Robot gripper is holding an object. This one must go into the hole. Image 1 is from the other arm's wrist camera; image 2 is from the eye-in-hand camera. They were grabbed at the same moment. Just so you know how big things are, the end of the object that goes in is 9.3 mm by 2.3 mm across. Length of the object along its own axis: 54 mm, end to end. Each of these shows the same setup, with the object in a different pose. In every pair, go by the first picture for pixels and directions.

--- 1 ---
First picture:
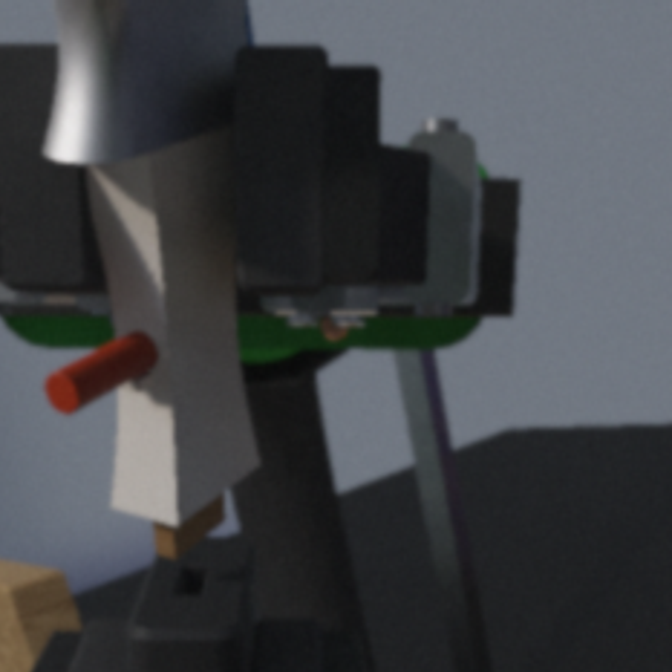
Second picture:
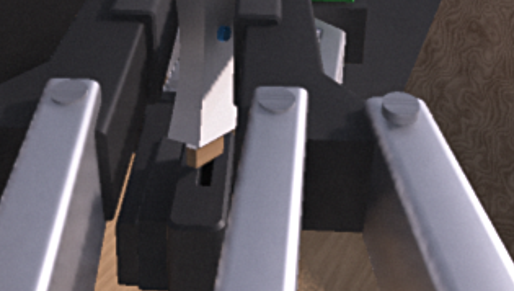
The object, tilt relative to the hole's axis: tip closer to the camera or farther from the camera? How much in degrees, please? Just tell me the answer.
13 degrees farther
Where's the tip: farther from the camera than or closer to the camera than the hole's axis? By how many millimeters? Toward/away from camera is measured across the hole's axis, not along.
1.7 mm farther
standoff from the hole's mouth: 3.9 mm

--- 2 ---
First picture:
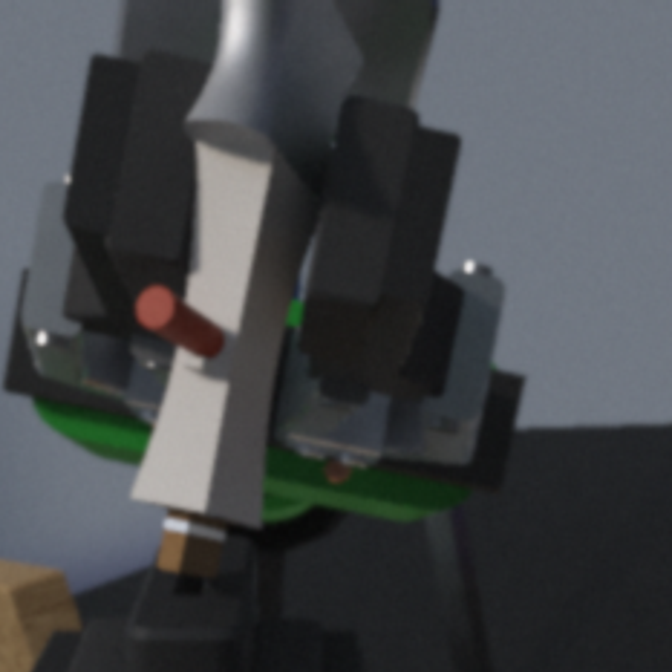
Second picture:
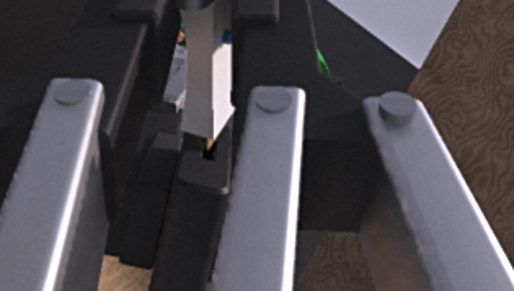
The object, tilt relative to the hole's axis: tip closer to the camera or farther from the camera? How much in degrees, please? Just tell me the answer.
17 degrees closer
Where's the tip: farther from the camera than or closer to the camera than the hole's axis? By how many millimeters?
3.6 mm closer
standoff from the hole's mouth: 1.8 mm
